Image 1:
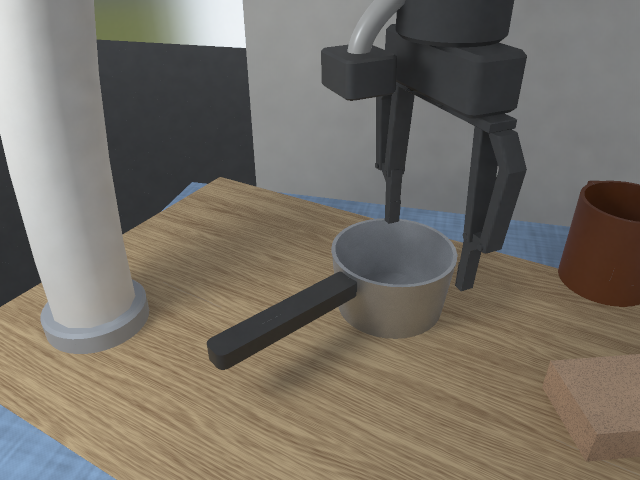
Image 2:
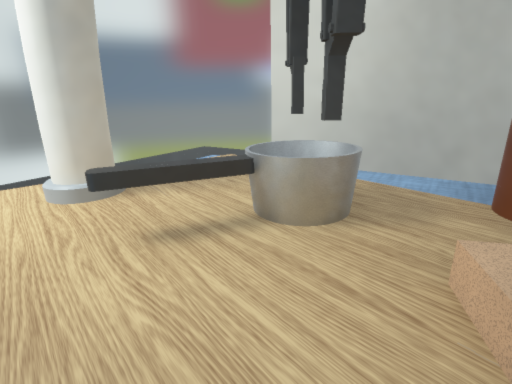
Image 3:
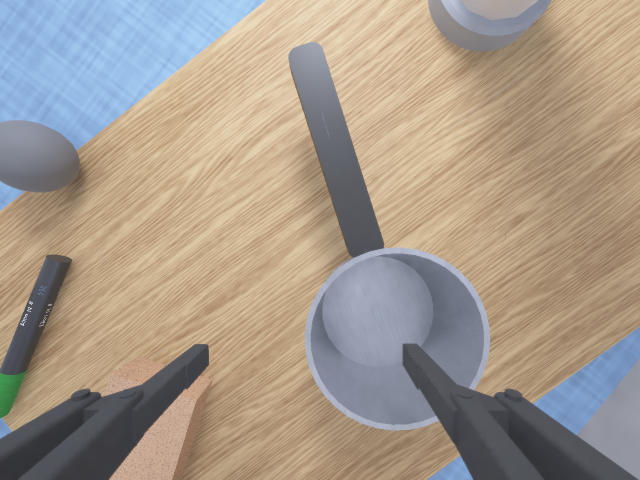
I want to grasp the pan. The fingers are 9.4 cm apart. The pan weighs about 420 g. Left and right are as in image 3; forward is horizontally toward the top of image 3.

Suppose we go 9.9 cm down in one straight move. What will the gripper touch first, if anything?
The pan
